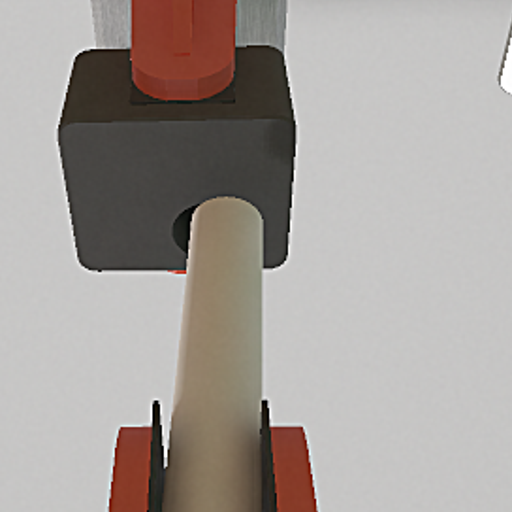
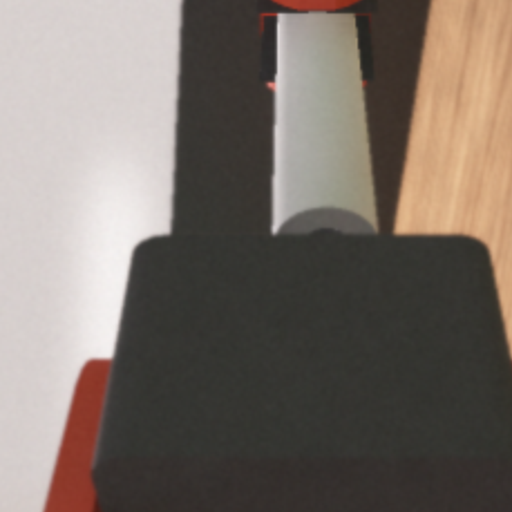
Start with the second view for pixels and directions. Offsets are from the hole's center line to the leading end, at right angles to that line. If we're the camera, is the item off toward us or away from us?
toward us

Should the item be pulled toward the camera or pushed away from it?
pushed

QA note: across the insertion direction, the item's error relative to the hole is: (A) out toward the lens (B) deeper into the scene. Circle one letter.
A

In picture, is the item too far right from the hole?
Yes

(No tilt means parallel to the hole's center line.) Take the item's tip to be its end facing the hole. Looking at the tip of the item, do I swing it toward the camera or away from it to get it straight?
Away

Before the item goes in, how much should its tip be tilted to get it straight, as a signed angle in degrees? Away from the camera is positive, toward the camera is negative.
+3.9°

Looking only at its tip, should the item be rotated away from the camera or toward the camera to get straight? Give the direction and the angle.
Away from the camera, 3.9°
